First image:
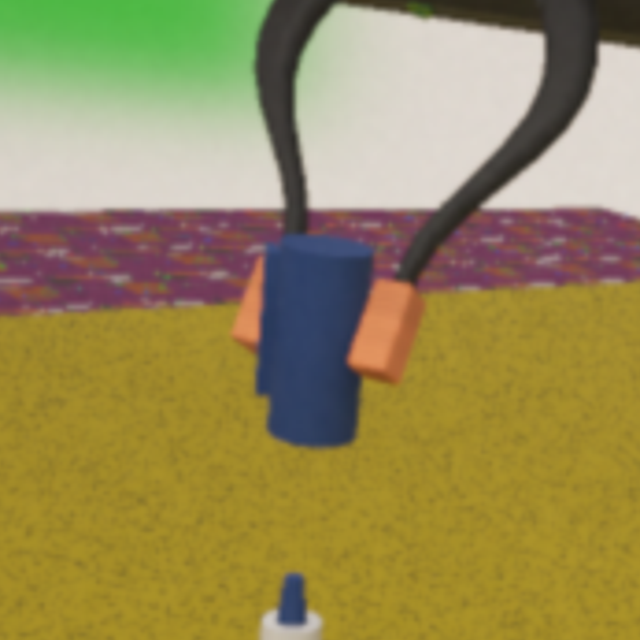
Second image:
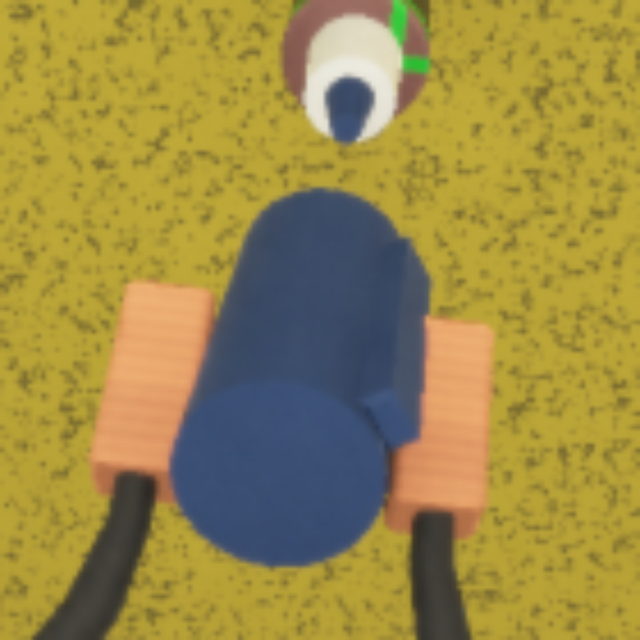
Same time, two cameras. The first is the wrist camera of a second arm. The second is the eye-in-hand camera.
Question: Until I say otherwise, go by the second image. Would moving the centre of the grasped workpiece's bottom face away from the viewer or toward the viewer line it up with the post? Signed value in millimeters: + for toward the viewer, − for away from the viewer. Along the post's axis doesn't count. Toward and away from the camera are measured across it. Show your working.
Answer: The second image: leading end at [324, 263], post at [345, 129]
The first image: leading end at [311, 433], post at [294, 576]
Let g be the gap along the axis, d the offset away from the second image's camera, and s the offset to the right in the second image
s ≈ -0.4 mm
In the second image it looks 12.0 mm out along the axis: 0.39 g + 0.92 d = 12.0
In the first image it looks 23.8 mm out along the axis: 0.92 g + 0.33 d + 0.21 s = 23.8
Solving: g = 25.1 mm, d = 2.4 mm
Final answer: 2.4

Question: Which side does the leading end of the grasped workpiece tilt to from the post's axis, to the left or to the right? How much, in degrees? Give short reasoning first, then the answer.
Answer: Leading end at [324, 263]
30 mm back along its center line: [280, 462]
If it were straight, that would be at [296, 469]
The difference has a component of 16.6 px to the left
At about 14.53 px/mm, that's 16.6 / 14.53 = 1.1 mm
Its tail end leans asin(1.1 / 30) = 2° that way, so its leading end points to the right
Final answer: 2° right

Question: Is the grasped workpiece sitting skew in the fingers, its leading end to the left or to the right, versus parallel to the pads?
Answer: right
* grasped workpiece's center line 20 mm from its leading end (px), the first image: [321, 316]
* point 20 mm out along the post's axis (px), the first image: [300, 465]
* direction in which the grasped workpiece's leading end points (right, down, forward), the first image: [-0.16, 0.91, 0.38]
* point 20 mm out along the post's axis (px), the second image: [334, 213]
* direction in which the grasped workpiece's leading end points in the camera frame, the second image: [0.07, -0.31, 0.95]
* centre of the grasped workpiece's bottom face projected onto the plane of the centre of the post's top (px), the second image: [339, 150]
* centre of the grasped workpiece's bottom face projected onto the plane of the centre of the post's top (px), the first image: [304, 572]
